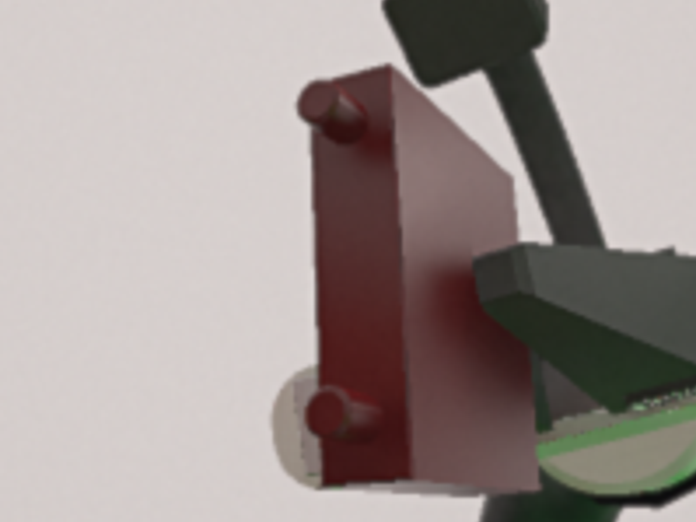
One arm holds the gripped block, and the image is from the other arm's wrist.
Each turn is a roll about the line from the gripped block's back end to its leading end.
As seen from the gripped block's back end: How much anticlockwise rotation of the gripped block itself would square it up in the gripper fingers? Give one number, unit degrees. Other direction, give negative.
-7
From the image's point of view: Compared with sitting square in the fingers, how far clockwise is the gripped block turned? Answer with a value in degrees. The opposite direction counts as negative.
7
